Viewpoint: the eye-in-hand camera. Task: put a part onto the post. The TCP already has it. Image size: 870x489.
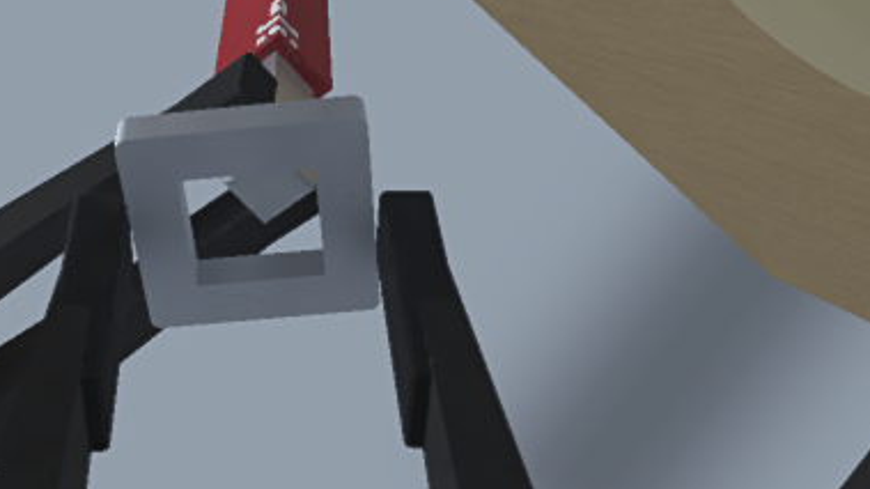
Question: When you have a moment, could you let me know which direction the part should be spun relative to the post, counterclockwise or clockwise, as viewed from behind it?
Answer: Counterclockwise

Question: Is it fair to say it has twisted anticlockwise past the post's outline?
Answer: No

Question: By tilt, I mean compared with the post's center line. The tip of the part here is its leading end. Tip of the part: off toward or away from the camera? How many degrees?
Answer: Toward, 6°

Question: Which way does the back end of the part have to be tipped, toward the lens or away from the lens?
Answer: Toward the lens

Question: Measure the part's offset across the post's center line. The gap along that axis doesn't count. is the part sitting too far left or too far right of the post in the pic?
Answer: too far left

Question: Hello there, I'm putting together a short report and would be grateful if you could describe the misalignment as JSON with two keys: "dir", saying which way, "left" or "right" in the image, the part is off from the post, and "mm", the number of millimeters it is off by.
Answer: {"dir": "left", "mm": 1.8}

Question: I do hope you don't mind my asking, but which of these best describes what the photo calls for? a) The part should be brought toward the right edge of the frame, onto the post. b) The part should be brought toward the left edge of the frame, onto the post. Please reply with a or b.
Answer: a

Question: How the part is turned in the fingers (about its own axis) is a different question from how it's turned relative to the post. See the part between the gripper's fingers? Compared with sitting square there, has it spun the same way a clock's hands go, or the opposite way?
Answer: It has spun the opposite way to a clock's hands, by 6°.

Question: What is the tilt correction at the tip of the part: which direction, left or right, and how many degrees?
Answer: Right, 3°

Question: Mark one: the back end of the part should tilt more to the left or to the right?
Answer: left

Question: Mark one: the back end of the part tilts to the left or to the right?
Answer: right

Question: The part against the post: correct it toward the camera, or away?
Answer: toward the camera

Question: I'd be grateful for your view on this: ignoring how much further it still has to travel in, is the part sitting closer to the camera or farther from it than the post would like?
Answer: farther
